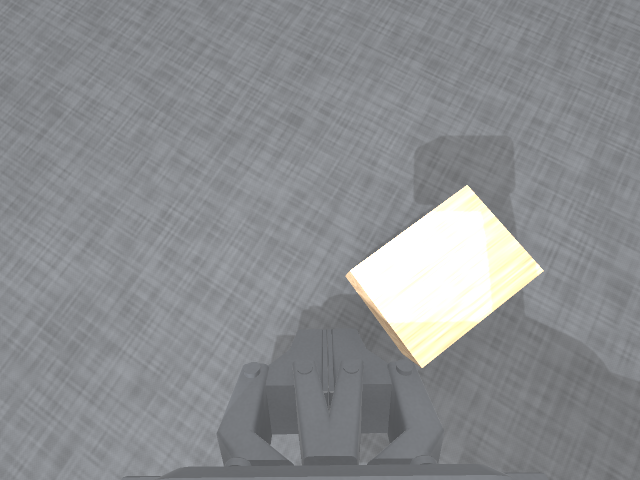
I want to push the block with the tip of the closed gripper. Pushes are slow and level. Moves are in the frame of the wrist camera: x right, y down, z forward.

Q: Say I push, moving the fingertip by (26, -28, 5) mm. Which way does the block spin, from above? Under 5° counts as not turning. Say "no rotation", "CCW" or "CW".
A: CW

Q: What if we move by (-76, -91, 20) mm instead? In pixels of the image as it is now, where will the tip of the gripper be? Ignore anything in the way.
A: (153, 125)
